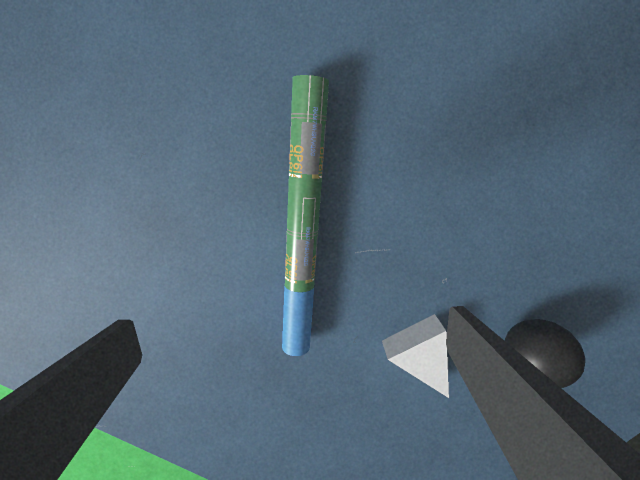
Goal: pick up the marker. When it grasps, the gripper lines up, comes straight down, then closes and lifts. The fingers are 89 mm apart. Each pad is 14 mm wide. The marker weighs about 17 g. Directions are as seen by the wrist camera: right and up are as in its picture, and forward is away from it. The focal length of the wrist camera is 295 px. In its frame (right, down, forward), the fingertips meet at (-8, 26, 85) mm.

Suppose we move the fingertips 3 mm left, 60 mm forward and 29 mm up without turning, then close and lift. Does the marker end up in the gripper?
No.

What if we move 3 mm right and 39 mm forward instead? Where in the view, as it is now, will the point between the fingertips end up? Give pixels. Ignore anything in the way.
(307, 303)

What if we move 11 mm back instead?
(287, 346)

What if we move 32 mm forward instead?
(300, 307)

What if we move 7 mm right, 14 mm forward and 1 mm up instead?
(317, 315)

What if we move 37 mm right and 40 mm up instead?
(421, 191)

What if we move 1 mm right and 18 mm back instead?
(287, 356)

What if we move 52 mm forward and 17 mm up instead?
(302, 259)
